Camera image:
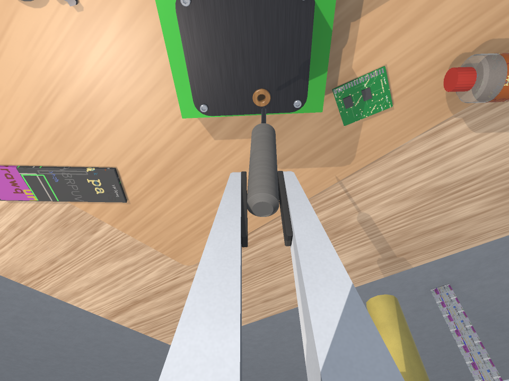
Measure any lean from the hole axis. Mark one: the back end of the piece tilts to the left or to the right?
left
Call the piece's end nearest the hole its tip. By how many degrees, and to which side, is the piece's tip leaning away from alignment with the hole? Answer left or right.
2.2 degrees, right
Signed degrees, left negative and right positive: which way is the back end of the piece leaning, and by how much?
-2.2°
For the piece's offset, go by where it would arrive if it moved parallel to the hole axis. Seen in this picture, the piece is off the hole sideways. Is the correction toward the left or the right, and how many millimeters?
Toward the left, 0.9 mm
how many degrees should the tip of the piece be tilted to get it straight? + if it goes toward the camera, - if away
+2.4°
